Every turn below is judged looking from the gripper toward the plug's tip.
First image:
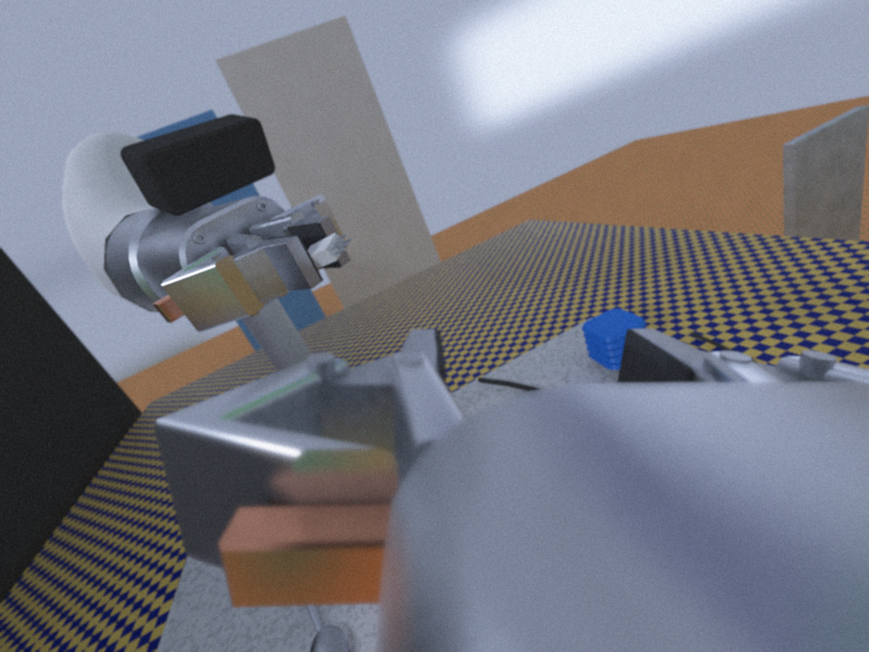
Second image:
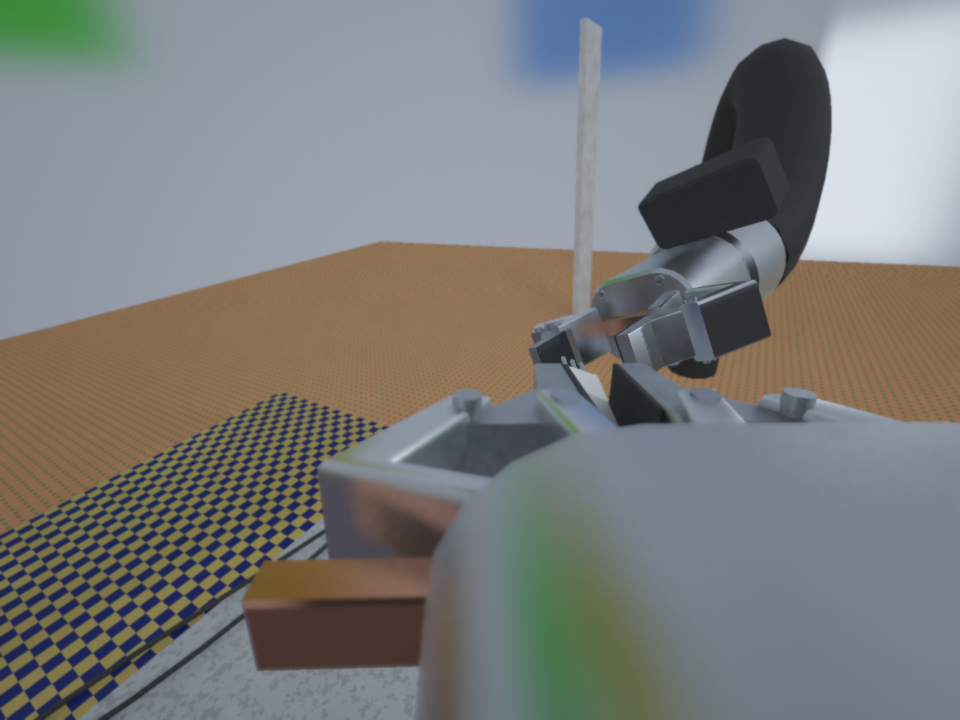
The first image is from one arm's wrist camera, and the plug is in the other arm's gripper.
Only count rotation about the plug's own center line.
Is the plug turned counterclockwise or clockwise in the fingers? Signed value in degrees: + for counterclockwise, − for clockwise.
-20
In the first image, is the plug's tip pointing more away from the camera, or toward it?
toward
